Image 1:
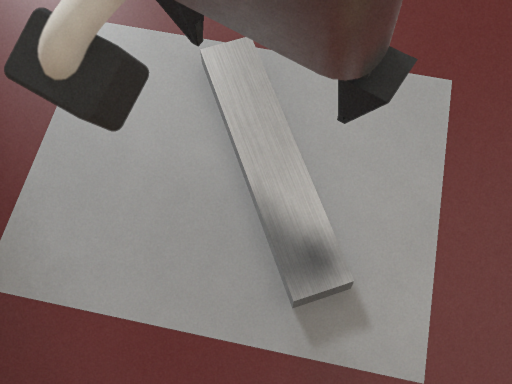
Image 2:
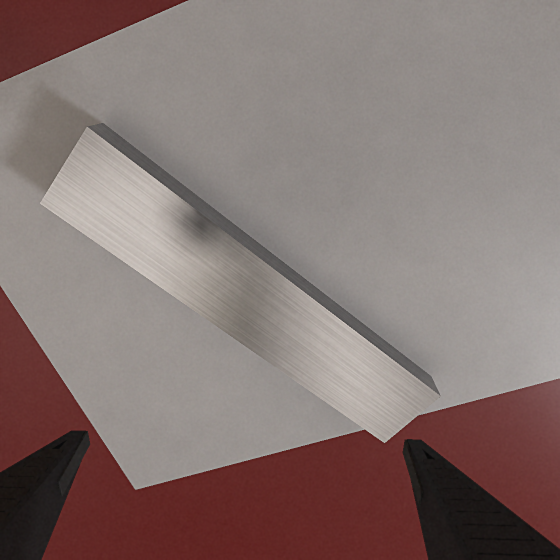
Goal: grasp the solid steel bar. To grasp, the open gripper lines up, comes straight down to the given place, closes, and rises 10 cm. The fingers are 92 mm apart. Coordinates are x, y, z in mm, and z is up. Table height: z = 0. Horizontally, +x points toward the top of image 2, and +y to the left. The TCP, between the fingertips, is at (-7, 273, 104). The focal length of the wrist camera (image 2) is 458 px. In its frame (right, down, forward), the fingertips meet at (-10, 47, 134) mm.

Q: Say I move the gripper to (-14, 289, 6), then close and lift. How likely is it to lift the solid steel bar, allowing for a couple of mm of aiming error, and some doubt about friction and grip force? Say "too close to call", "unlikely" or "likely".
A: unlikely
